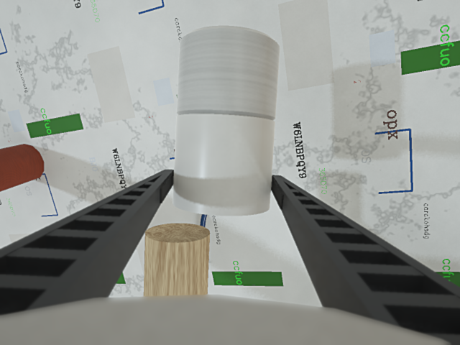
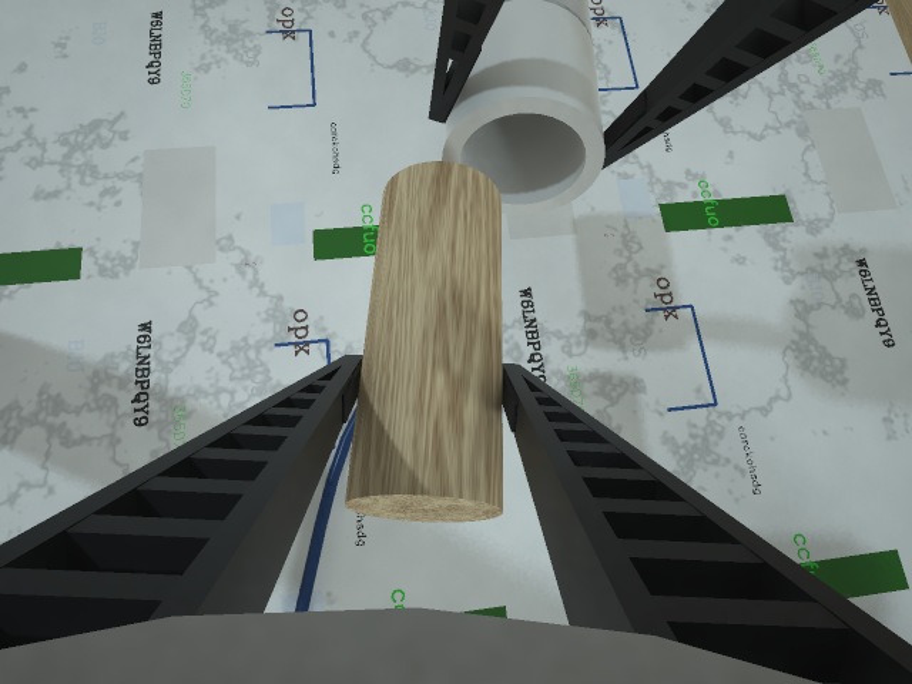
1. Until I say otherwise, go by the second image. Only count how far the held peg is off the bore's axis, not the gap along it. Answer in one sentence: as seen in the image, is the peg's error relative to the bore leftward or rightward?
Its error is leftward.
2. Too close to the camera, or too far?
Too close.
